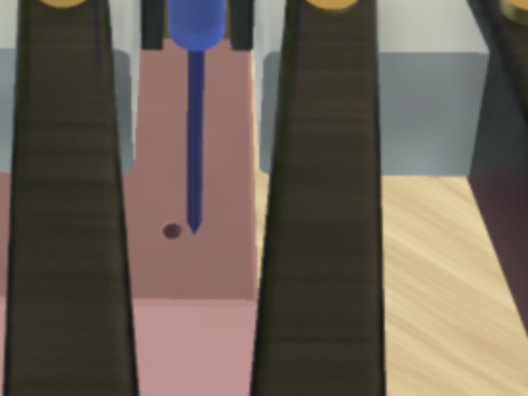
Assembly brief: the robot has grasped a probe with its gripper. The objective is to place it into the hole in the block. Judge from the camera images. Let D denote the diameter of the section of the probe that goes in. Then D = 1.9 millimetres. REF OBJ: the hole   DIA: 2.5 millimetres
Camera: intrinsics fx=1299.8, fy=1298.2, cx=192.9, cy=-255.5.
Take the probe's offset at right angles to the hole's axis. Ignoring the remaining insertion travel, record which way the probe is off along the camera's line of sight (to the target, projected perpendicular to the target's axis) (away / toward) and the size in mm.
Toward, 8.9 mm
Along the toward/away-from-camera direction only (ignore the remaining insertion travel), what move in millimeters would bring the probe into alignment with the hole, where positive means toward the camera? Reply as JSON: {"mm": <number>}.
{"mm": -8.9}
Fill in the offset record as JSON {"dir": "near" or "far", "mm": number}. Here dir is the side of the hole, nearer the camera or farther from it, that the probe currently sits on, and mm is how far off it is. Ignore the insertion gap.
{"dir": "near", "mm": 8.9}
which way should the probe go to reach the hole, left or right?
left
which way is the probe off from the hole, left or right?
right
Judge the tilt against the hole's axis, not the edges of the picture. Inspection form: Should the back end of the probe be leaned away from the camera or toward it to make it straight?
The back end should be leaned 5° away from the camera.
